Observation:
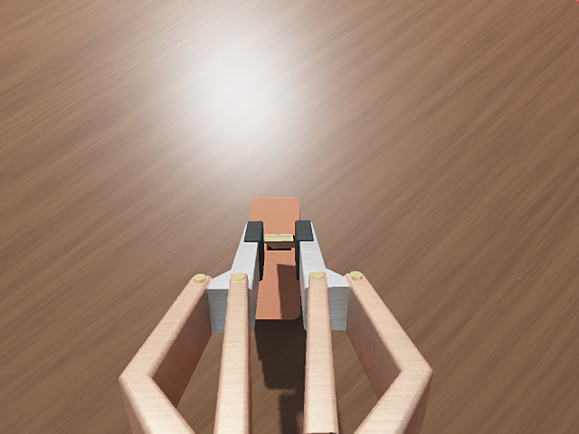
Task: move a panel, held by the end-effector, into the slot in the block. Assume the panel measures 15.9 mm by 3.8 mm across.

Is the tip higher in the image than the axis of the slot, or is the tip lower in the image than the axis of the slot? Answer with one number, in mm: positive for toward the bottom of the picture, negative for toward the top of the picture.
0
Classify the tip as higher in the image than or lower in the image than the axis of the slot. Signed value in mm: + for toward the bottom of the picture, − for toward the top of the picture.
0
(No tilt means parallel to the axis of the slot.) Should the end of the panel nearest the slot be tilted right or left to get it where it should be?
left
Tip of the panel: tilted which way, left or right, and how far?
6° to the right
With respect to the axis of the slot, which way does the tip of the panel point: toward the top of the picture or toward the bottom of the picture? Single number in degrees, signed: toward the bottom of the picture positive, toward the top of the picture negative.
-1
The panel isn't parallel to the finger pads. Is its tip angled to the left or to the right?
right
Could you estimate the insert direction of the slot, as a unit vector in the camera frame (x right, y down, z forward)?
[-0.01, 0.20, 0.98]
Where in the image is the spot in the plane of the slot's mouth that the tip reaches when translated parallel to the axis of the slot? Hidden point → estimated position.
(285, 247)
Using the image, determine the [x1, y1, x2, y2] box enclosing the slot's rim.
[266, 244, 291, 250]
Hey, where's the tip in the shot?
(285, 245)
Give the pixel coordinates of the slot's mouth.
(278, 247)
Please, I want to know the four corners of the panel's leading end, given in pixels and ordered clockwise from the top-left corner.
(273, 242), (298, 241), (298, 247), (273, 248)
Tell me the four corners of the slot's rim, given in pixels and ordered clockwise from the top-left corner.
(266, 244), (291, 244), (291, 250), (266, 250)
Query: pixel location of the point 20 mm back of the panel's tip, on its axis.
(282, 241)
